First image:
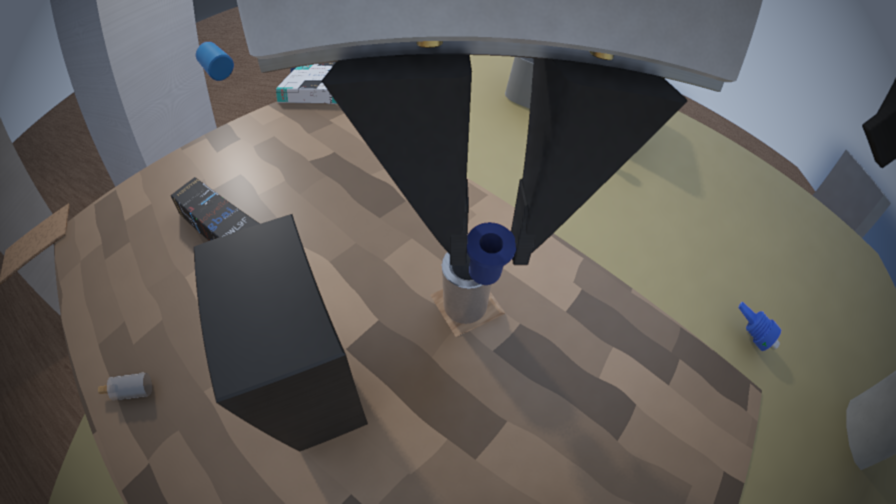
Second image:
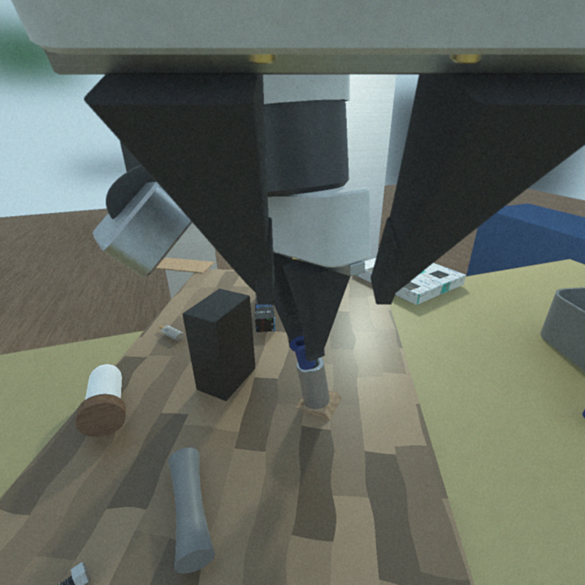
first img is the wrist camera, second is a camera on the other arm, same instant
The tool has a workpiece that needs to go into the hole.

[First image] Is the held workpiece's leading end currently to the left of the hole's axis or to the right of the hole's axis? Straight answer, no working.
Right
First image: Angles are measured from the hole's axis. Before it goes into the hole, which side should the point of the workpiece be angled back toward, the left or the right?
It should be angled back toward the right.
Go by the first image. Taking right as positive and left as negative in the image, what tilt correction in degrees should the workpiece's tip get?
2°
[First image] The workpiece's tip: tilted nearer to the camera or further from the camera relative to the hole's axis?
Further
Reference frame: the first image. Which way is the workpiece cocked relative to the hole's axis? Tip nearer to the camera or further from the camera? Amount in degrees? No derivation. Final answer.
Further, 5°
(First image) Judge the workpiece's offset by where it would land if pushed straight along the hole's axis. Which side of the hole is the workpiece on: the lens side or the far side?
the lens side
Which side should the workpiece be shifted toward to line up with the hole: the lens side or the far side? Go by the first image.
the far side
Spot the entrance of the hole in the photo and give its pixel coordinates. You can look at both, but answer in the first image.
(468, 264)
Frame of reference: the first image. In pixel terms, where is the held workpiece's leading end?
(485, 270)
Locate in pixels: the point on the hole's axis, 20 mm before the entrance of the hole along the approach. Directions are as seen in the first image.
(470, 233)
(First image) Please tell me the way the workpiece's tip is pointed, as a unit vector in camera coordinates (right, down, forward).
[-0.02, 0.50, 0.87]
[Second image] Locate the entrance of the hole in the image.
(309, 363)
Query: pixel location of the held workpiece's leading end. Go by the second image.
(307, 364)
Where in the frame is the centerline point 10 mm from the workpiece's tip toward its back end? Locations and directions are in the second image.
(304, 353)
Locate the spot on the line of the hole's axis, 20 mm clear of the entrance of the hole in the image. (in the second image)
(305, 340)
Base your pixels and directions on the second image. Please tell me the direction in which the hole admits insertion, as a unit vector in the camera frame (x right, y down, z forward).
[0.18, 0.91, 0.38]
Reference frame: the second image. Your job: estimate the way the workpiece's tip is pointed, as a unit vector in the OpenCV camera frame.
[0.24, 0.87, 0.43]
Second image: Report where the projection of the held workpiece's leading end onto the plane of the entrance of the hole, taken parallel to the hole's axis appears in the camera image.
(308, 370)
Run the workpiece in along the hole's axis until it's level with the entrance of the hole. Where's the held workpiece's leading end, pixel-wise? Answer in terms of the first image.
(484, 277)
